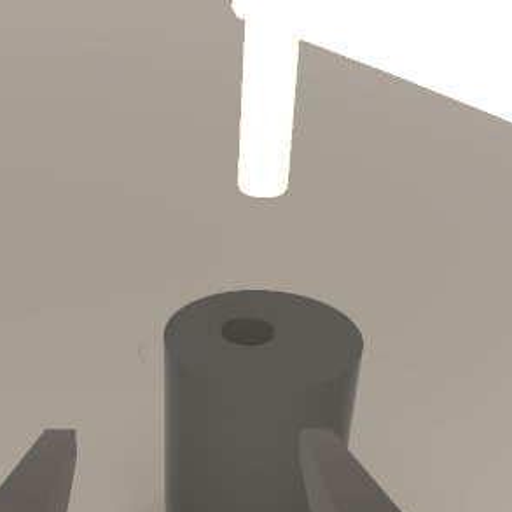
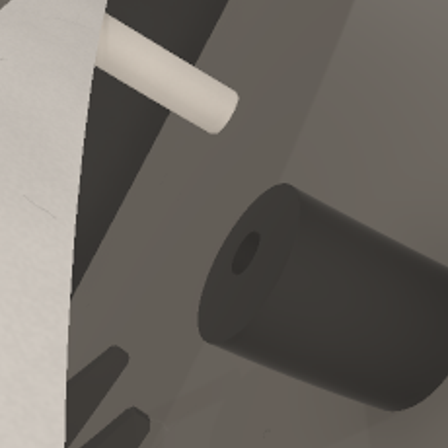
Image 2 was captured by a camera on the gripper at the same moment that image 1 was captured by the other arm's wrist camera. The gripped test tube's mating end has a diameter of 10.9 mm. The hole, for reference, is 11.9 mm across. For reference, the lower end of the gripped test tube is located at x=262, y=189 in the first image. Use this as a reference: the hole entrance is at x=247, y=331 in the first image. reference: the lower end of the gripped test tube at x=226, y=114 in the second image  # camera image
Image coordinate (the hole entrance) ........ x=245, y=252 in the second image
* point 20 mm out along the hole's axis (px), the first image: x=252, y=242
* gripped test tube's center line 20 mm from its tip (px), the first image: x=268, y=95
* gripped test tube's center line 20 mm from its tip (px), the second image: x=149, y=68
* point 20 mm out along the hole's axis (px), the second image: x=171, y=214
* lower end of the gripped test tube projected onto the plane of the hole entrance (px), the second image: x=303, y=158
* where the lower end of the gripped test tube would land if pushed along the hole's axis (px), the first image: x=256, y=276
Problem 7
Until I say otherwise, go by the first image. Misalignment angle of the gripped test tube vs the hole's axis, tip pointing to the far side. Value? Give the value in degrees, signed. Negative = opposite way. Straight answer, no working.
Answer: 0
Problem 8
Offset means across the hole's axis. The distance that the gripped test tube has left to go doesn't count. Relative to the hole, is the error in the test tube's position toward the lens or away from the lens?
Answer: Away from the lens
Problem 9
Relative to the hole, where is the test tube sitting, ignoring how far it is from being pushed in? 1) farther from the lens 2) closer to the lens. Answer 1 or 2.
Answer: 1
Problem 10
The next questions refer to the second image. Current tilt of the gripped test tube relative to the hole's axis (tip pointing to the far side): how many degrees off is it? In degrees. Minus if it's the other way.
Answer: 0
